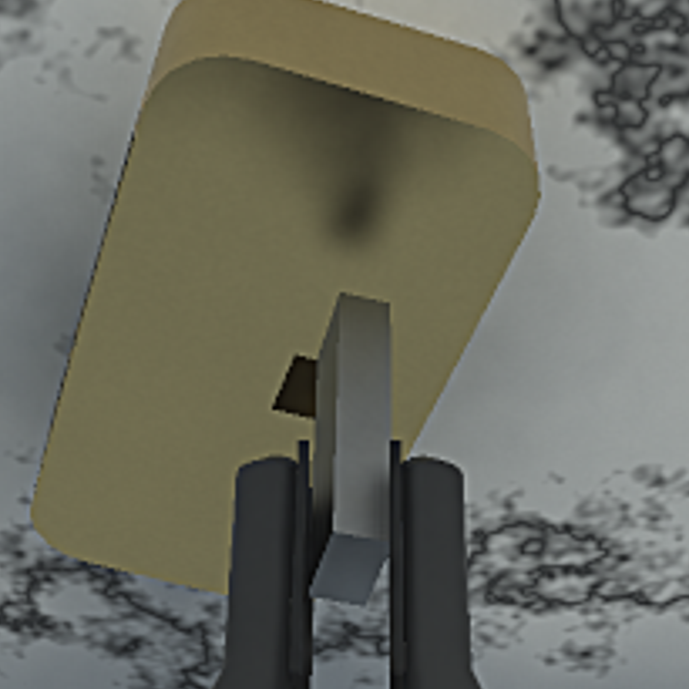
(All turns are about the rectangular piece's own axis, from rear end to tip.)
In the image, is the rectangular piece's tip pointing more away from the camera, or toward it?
away
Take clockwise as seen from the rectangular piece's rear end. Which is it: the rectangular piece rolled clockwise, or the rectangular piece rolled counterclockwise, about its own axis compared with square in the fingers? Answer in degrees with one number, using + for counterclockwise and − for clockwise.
-16
